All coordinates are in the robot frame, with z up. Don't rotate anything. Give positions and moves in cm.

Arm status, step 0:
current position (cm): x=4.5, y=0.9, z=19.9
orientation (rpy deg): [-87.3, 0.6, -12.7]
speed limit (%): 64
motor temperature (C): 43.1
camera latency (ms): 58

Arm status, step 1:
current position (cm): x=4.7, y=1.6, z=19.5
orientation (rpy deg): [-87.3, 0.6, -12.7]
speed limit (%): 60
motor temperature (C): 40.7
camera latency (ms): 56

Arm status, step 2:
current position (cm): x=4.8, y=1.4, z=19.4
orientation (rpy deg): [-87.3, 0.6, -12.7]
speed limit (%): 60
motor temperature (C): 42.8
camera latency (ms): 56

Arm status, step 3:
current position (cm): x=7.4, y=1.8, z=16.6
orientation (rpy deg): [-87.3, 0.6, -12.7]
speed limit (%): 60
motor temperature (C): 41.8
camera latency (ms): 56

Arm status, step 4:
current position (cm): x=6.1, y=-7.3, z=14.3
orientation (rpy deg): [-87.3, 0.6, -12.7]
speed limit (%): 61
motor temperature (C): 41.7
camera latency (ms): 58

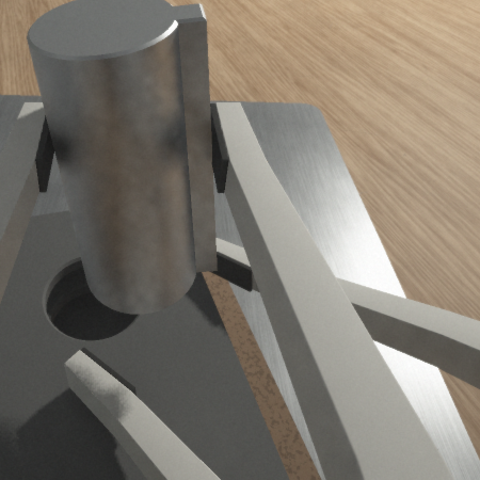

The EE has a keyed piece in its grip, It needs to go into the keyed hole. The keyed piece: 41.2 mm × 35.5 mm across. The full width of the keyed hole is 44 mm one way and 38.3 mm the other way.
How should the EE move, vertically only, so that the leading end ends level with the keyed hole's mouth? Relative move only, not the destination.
x=0.0, y=0.0, z=-4.0
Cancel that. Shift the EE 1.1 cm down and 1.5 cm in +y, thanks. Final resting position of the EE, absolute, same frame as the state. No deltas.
x=6.1, y=-5.8, z=13.2
